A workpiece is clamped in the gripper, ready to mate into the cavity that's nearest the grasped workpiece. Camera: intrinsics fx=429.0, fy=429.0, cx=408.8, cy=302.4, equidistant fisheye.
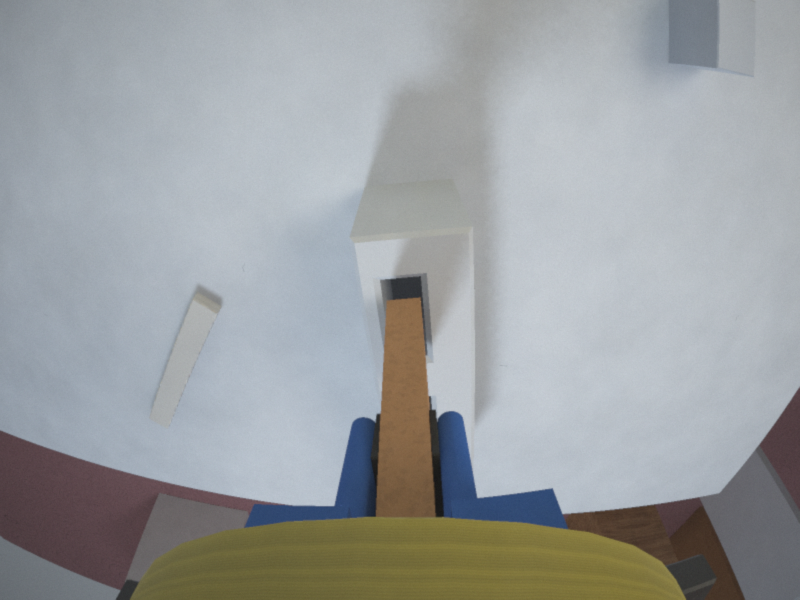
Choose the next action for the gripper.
Shift the workpiece 1 mm nearer to the camera. Then push it straight in.
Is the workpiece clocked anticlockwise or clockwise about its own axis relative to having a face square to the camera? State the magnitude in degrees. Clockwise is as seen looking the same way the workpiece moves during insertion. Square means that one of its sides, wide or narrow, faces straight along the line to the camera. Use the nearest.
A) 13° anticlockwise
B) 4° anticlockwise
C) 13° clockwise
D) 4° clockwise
B
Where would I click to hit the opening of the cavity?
[405, 323]
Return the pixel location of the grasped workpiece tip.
[408, 337]
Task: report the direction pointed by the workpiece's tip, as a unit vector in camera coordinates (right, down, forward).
[-0.01, -0.52, 0.86]
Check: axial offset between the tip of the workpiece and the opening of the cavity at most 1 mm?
no
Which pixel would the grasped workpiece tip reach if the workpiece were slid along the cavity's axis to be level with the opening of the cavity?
[407, 325]
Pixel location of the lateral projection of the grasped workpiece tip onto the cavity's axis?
[405, 334]
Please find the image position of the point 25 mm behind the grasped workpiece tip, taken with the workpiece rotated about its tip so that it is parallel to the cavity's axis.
[408, 389]
